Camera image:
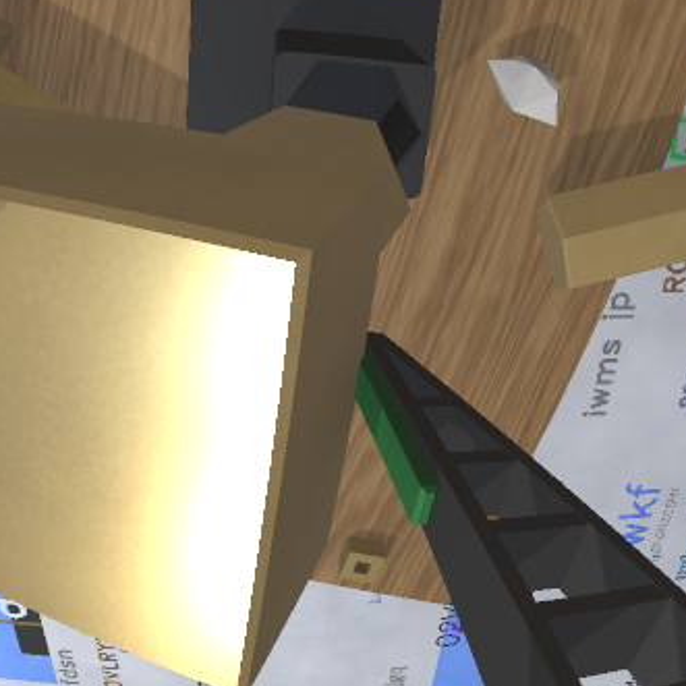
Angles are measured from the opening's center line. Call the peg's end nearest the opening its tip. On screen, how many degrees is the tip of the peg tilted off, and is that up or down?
2°, down
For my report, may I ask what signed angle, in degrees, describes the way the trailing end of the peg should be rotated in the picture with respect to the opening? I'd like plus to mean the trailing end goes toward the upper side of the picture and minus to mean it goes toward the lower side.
-2°
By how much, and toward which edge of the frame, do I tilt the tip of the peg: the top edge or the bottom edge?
2° toward the top edge
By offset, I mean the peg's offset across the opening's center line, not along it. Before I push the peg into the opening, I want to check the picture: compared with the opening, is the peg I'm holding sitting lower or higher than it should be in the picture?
higher
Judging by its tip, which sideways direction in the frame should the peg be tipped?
Left
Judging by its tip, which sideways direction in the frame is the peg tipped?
Right
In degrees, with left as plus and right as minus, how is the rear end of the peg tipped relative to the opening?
+20°
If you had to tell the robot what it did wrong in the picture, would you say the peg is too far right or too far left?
I'd say it's too far left.
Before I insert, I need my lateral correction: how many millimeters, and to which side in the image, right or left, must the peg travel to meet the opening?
12.2 mm, right
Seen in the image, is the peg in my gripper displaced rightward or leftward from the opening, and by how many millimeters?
Leftward, 12.2 mm
